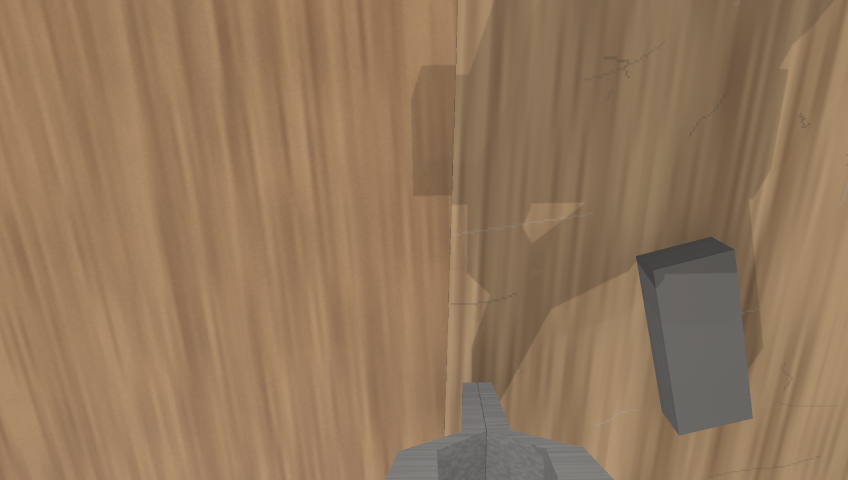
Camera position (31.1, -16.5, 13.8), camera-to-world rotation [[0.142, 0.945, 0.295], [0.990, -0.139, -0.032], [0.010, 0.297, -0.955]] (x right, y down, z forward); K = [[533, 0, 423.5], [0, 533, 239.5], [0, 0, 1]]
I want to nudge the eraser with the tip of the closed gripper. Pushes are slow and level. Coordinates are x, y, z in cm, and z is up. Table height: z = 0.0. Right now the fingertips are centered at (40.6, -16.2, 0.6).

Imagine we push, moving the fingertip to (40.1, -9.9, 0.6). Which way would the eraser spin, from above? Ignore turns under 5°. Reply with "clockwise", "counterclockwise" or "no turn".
counterclockwise

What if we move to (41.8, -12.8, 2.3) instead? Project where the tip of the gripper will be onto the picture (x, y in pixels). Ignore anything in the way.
(616, 471)

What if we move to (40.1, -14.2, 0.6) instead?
(542, 387)

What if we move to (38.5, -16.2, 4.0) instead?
(482, 426)

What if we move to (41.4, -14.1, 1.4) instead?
(556, 444)
